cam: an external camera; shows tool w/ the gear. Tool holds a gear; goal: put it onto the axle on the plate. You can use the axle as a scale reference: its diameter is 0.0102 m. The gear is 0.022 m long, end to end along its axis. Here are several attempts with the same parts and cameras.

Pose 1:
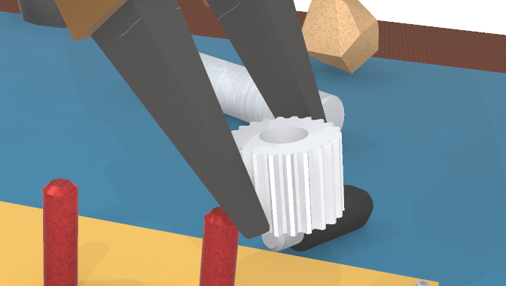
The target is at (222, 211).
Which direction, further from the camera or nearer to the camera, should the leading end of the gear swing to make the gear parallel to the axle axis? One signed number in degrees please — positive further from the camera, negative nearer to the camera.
-1
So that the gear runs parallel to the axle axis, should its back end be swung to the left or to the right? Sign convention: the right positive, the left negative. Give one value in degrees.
9
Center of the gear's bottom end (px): (288, 210)
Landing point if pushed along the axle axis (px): (287, 219)
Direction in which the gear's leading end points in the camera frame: [0.08, 0.93, 0.35]

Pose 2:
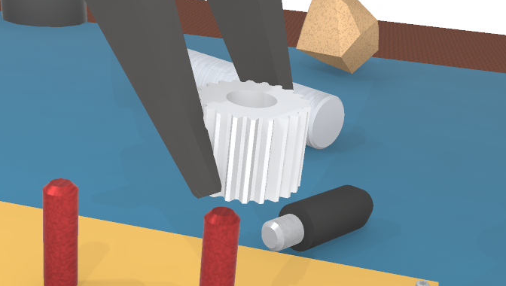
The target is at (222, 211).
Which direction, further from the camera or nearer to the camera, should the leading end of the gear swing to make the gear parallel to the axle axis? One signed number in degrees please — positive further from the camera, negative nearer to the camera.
-3
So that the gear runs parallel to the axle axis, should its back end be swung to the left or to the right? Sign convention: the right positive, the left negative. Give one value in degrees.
-1
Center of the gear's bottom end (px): (243, 177)
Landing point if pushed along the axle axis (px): (239, 219)
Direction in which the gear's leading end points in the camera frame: [-0.10, 0.92, 0.39]

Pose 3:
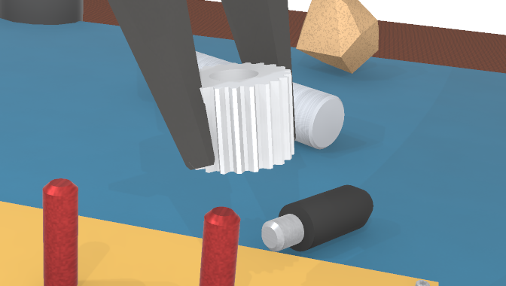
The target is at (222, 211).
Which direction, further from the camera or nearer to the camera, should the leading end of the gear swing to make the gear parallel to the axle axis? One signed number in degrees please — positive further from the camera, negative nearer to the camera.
2
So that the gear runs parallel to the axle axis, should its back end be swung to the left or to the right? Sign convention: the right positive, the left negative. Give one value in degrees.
8
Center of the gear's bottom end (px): (238, 154)
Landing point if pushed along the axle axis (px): (233, 209)
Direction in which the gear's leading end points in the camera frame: [0.06, 0.95, 0.32]

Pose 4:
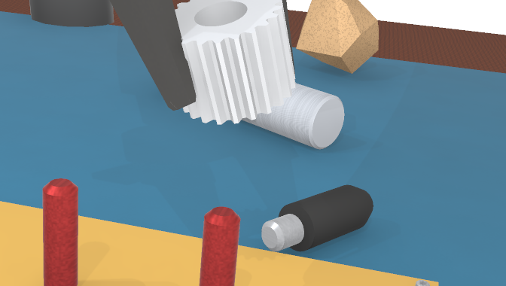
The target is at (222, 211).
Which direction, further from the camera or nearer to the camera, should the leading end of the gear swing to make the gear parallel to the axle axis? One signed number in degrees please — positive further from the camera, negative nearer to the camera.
-16
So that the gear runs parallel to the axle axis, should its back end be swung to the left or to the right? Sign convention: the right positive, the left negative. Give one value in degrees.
15
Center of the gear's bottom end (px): (238, 90)
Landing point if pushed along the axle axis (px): (227, 213)
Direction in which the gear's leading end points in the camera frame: [0.18, 0.80, 0.57]

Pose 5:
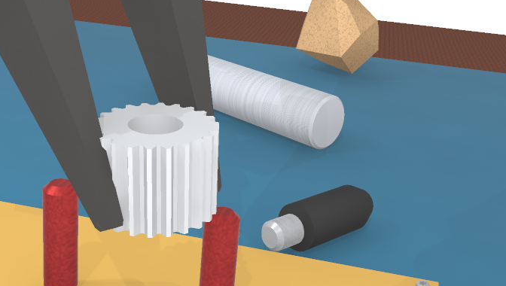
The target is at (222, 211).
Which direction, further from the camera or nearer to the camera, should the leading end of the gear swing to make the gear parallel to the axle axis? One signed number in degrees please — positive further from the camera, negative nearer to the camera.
-3
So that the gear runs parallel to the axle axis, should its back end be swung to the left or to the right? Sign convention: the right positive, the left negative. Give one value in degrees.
3
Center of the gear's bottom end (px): (155, 207)
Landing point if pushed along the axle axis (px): (154, 237)
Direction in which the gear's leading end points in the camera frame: [-0.04, 0.92, 0.39]

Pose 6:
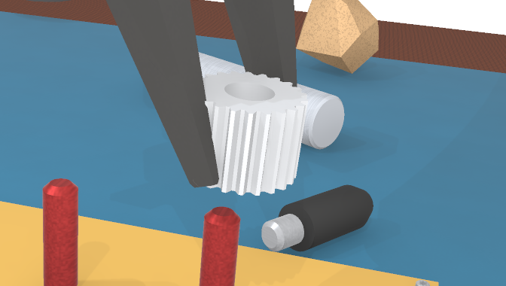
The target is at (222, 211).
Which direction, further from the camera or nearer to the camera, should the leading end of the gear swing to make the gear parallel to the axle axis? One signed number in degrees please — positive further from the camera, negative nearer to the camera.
-5
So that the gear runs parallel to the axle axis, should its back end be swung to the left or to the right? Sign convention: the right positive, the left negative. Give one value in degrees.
-2
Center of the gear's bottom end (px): (240, 168)
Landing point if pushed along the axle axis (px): (236, 214)
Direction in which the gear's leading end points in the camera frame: [-0.11, 0.90, 0.42]

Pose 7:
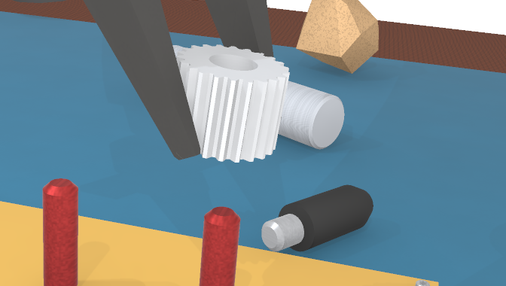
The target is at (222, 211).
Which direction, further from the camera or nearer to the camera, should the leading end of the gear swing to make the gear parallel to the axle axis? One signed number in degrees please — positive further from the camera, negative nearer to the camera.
-4
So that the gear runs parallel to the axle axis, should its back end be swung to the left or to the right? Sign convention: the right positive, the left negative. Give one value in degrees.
-4
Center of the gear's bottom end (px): (221, 138)
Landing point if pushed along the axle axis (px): (216, 200)
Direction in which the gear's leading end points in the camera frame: [-0.16, 0.90, 0.40]
